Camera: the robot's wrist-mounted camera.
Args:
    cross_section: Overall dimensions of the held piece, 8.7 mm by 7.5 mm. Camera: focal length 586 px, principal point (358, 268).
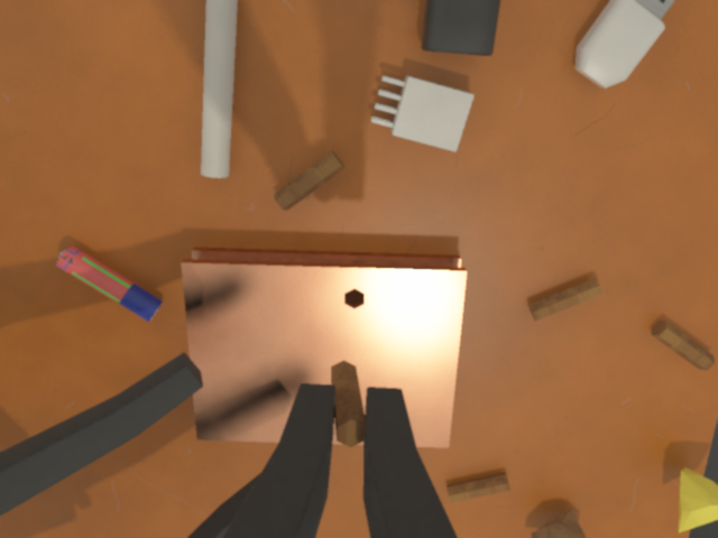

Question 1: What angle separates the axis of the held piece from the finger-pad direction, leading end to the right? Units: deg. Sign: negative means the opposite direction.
-7
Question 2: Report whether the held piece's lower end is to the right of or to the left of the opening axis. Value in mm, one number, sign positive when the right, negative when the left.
-2.3
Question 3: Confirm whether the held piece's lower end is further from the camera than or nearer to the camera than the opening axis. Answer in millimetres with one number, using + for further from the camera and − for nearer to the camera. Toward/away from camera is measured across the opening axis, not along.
-2.1
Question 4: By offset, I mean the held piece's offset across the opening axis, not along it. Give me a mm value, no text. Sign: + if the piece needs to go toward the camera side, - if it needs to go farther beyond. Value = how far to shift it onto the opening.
-2.1
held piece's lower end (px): (343, 372)
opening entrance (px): (354, 298)
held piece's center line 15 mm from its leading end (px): (347, 401)
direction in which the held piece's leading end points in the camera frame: [-0.10, -0.37, 0.92]
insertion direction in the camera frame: [0.01, -0.36, 0.93]
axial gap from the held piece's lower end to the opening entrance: 59.6 mm
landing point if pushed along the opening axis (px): (349, 293)
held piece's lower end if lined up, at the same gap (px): (350, 378)
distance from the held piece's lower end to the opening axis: 3.1 mm
